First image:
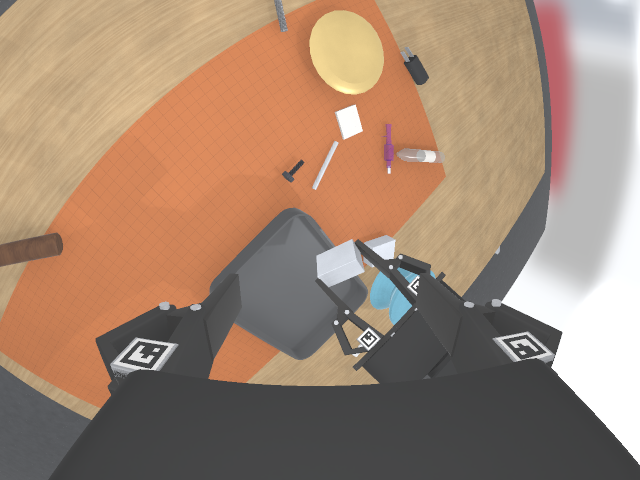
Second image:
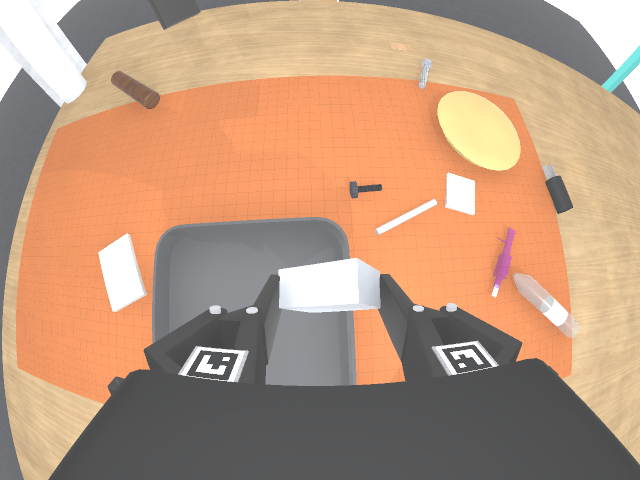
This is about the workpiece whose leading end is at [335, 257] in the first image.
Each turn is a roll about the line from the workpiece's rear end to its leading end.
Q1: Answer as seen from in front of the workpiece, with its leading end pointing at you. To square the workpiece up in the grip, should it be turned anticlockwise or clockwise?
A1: Anticlockwise
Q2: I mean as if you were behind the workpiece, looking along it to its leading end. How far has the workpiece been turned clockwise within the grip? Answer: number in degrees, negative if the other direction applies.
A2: -31
